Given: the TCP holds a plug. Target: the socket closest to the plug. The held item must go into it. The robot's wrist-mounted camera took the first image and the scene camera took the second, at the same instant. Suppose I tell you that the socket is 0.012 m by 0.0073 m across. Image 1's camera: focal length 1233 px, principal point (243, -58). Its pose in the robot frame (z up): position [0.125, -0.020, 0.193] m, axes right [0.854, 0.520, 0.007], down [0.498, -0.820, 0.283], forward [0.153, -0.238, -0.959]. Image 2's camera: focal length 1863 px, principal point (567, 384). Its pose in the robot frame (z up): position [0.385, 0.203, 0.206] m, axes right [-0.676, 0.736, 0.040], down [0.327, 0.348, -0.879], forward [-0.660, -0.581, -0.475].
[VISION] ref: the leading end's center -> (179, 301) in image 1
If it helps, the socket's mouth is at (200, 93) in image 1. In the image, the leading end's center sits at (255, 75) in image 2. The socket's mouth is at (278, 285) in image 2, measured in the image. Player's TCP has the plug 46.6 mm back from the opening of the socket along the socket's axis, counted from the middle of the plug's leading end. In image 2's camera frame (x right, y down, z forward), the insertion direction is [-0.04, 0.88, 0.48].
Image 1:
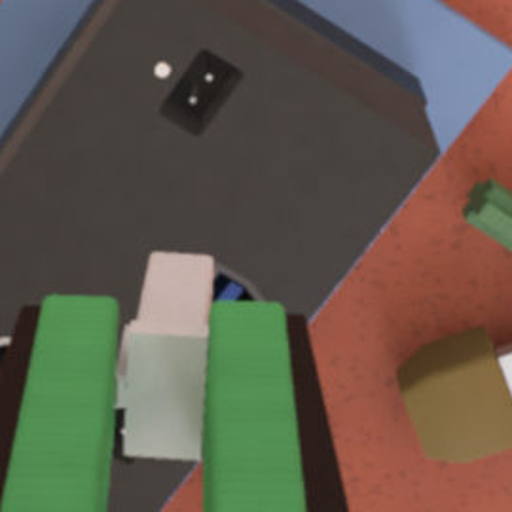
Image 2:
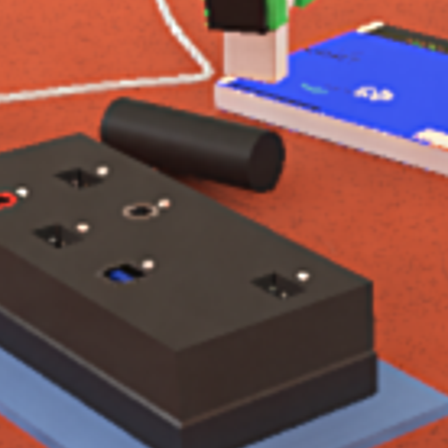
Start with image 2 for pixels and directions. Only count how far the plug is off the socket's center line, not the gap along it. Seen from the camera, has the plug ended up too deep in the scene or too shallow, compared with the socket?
Too deep

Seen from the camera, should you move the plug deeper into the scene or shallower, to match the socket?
Shallower

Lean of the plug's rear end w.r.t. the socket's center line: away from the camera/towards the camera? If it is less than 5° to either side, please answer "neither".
neither

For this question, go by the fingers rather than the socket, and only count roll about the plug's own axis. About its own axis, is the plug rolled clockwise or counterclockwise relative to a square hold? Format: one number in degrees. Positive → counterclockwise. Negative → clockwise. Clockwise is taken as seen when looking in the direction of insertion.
0

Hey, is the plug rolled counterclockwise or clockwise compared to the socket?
counterclockwise

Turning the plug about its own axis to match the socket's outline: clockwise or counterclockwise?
clockwise
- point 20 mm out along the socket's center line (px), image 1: (196, 156)
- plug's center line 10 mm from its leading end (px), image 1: (171, 354)
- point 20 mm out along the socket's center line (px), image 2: (275, 200)
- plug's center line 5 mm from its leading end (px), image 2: (255, 52)
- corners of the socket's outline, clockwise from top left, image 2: (247, 281), (275, 272), (309, 290), (281, 299)
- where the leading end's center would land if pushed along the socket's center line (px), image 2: (263, 282)
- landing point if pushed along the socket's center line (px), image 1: (193, 116)

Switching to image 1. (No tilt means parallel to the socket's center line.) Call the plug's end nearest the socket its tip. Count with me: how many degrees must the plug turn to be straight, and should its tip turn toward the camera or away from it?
2 degrees, toward the camera.

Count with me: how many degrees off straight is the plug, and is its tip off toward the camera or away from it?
2 degrees, away from the camera.
